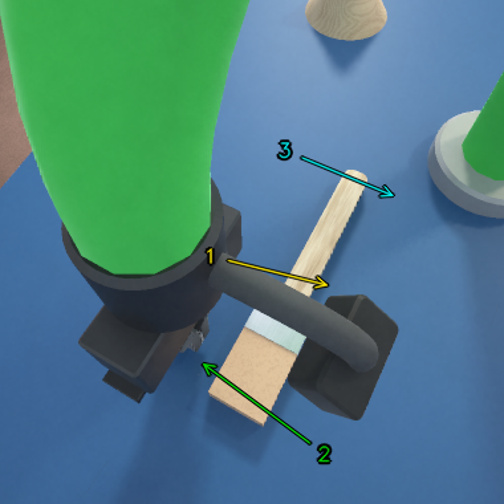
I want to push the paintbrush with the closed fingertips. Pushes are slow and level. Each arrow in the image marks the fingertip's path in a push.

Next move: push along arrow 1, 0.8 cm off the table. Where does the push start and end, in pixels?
From (228, 260) to (326, 284)

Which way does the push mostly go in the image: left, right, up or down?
right

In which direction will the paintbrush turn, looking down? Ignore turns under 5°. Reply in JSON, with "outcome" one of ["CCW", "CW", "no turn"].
{"outcome": "CW"}
